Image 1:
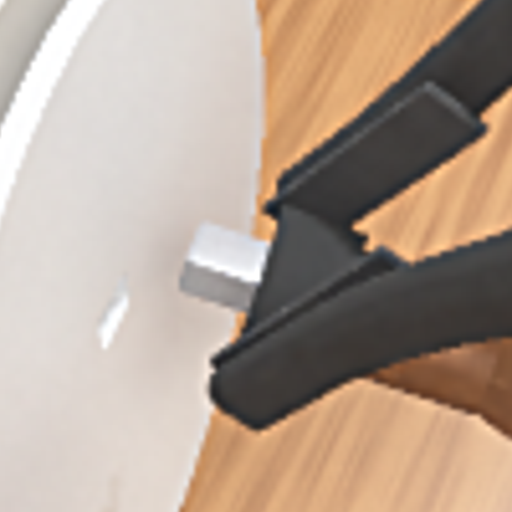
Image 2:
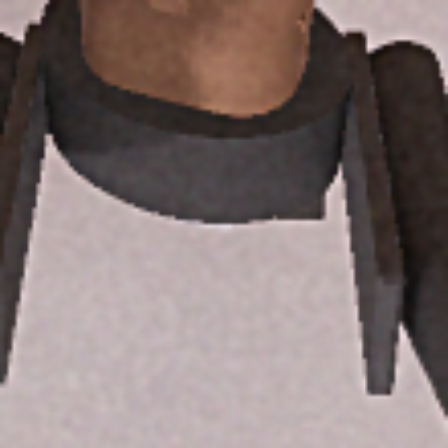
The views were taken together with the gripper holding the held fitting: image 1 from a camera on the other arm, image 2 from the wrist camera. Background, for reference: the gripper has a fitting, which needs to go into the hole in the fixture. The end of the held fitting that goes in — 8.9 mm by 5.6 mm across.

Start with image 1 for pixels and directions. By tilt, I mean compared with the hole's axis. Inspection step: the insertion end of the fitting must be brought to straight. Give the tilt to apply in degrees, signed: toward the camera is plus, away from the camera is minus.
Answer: -14°

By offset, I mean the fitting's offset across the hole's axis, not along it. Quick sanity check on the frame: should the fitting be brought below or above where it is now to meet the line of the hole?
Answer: Below

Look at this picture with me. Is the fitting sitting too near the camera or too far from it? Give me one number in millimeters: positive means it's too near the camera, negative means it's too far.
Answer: -1.4 mm

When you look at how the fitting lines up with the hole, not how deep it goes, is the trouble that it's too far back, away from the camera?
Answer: Yes

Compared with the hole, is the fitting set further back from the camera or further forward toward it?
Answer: Further back

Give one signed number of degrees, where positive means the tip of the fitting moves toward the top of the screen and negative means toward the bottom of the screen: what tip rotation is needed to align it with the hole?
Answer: -5

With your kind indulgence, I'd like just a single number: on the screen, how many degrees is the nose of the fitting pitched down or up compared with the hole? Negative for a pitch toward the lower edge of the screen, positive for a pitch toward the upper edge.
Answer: +5°
